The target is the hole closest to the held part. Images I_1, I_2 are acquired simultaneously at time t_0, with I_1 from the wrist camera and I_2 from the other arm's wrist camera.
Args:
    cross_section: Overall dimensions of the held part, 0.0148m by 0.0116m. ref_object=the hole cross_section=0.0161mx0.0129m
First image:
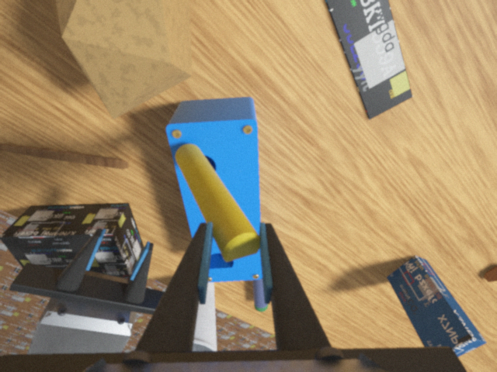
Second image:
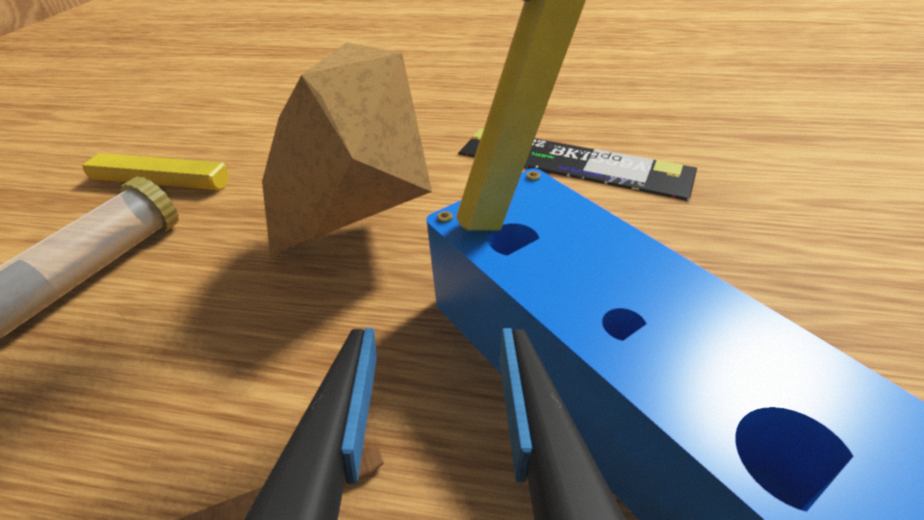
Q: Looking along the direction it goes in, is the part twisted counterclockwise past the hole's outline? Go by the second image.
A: No.
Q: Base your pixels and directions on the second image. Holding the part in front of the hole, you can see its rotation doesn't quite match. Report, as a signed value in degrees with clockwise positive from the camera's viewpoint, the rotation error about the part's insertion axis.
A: +8 degrees
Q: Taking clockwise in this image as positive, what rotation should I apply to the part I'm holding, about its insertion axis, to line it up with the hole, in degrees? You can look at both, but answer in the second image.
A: -8°
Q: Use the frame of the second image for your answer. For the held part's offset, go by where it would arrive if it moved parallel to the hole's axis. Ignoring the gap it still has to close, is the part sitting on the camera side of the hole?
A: No
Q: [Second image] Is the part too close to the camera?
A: No.
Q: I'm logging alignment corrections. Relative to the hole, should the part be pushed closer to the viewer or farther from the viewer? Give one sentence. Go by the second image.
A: It should be pushed closer to the viewer.
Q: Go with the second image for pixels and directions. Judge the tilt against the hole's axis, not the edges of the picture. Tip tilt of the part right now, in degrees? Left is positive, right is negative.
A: +18°
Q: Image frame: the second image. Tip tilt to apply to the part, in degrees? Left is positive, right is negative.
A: -18°
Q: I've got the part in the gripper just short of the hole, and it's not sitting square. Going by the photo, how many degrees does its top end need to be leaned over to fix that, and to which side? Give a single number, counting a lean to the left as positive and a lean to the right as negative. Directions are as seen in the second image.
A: 18°
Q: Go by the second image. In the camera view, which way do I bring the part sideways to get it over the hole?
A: To the right
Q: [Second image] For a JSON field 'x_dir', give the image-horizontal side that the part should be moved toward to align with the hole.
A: right
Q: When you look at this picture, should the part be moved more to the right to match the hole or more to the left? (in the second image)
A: right
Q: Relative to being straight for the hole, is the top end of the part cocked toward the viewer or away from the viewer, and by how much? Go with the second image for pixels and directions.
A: Away from the viewer, 14°
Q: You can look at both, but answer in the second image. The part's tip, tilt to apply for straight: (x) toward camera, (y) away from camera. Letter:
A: y
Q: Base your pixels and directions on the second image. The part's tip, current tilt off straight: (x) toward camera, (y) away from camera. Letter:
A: x
